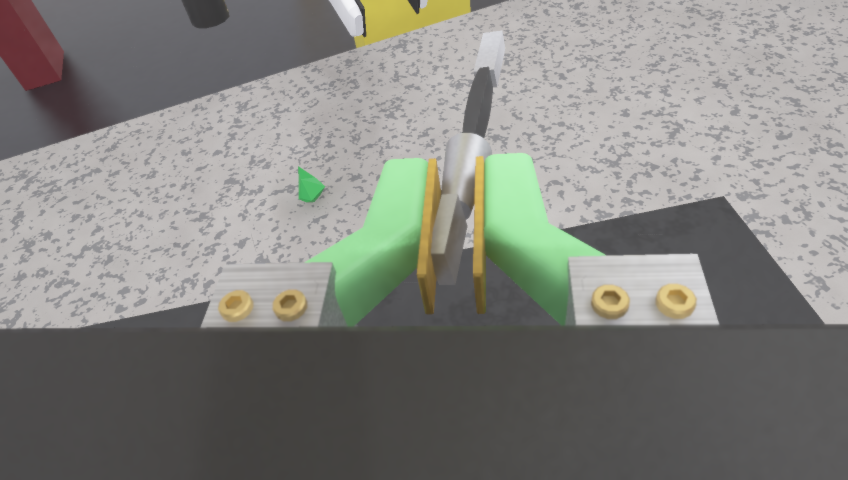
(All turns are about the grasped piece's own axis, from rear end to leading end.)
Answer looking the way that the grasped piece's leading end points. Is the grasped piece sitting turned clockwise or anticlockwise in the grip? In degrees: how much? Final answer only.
8° anticlockwise
